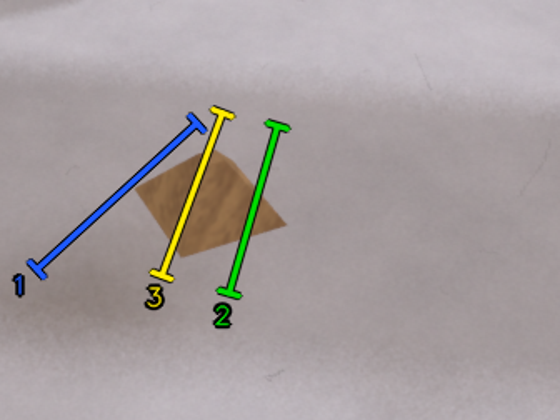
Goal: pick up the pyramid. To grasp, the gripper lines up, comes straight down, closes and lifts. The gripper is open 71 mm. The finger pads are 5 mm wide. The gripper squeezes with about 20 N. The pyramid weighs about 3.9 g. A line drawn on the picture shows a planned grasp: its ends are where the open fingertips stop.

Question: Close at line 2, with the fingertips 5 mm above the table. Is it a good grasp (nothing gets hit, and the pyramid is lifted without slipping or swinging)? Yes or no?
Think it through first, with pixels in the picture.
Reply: Open fingertips: (229, 293) and (277, 125)
Way in: clear.
The fingers overlap it by 5 mm from their tips.
They meet a corner or a slope.
That's too steep for friction to hold.
Answer: No
